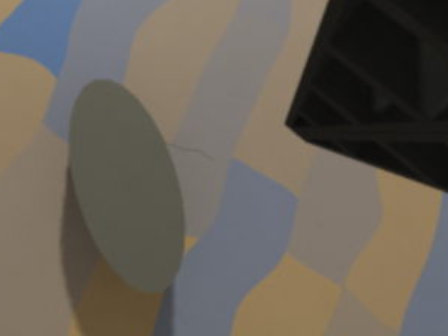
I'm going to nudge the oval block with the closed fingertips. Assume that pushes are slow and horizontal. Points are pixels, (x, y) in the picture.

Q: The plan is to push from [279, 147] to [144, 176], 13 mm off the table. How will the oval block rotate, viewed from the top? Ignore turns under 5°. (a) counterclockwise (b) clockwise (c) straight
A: c

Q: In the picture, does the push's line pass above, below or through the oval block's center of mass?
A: Through it

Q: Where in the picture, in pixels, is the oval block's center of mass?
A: [123, 179]
